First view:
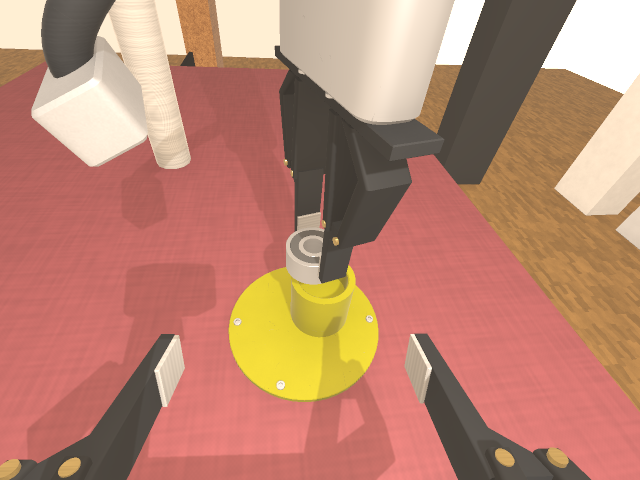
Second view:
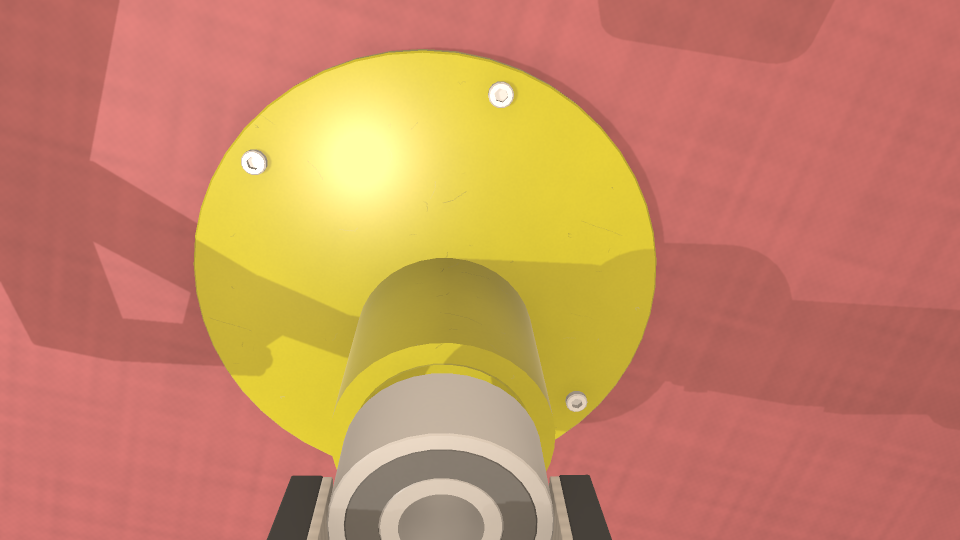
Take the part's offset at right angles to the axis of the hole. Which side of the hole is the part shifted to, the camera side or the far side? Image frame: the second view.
The camera side, 11.7 mm.
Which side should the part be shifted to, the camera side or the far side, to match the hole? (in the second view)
The far side, 11.7 mm.
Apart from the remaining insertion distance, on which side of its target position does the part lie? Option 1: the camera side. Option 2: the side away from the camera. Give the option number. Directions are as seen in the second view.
1
